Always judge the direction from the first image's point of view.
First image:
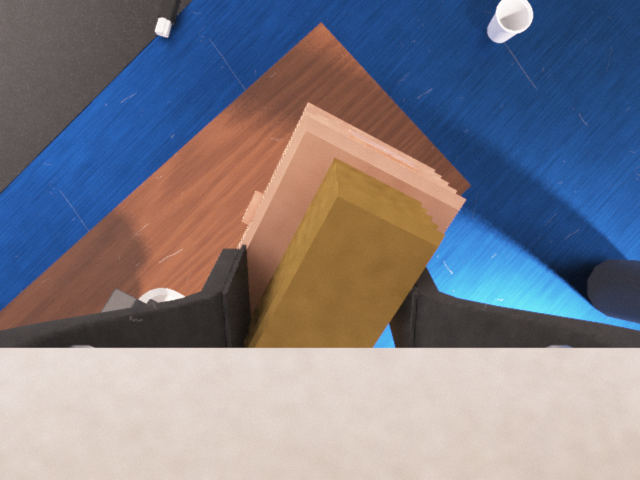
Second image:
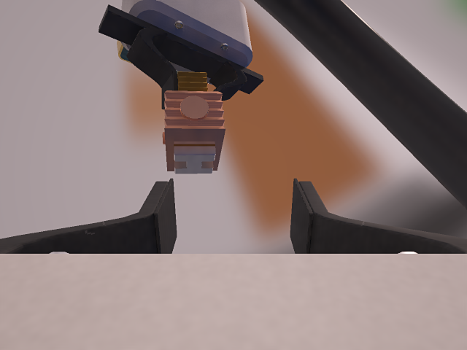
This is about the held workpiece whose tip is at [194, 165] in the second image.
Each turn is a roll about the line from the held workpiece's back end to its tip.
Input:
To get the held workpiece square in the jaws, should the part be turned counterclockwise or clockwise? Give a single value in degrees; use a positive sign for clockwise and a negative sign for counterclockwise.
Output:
-27
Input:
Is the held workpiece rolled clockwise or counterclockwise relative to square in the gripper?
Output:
clockwise
